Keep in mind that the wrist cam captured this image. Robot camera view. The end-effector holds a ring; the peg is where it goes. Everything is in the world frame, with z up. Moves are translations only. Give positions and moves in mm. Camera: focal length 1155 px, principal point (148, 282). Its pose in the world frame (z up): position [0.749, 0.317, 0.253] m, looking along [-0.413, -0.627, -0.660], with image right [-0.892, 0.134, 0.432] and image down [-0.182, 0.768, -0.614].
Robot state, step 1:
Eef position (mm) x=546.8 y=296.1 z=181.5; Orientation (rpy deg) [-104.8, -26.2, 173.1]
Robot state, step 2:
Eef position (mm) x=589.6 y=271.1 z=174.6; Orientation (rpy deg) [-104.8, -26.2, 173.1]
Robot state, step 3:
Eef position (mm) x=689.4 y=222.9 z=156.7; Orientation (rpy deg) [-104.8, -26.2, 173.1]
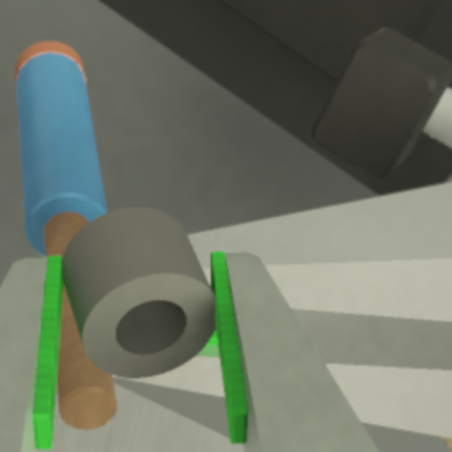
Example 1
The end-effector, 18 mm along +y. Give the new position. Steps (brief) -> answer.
Now at x=689.4 y=222.9 z=156.7
Move by x=0.0 y=18.0 z=0.0
x: 689.4 + 0.0 = 689.4
y: 222.9 + 18.0 = 240.9
z: 156.7 + 0.0 = 156.7
Answer: x=689.4 y=240.9 z=156.7
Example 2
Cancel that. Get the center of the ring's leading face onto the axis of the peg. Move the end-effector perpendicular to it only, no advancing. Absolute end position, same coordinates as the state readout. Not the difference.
x=683.7 y=229.5 z=130.1
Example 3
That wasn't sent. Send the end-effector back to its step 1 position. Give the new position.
x=546.8 y=296.1 z=181.5
